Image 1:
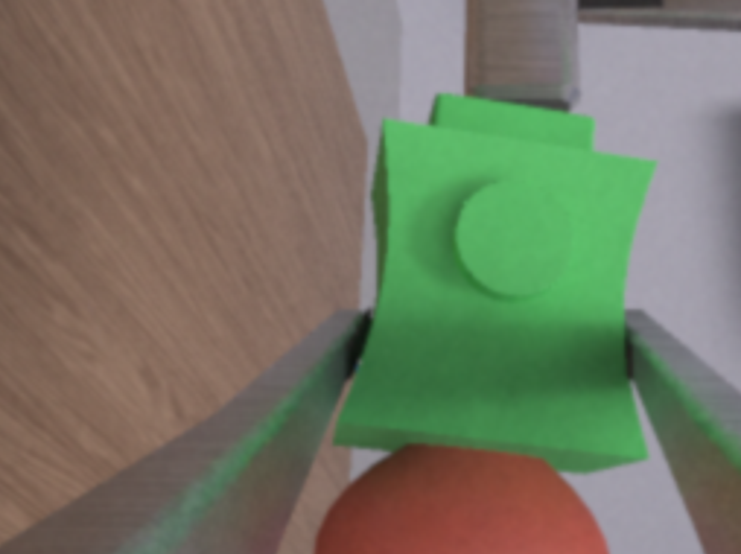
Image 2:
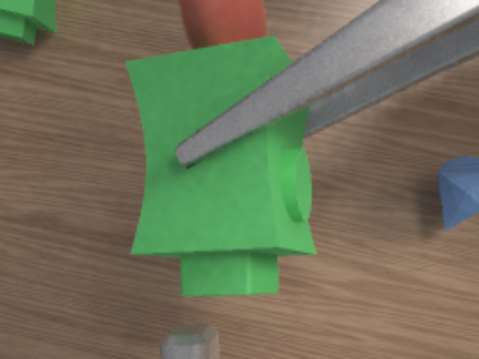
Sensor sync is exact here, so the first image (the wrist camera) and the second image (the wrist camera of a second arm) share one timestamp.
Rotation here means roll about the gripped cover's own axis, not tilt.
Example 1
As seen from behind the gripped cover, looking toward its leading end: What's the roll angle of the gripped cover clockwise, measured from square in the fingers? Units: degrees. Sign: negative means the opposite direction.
10
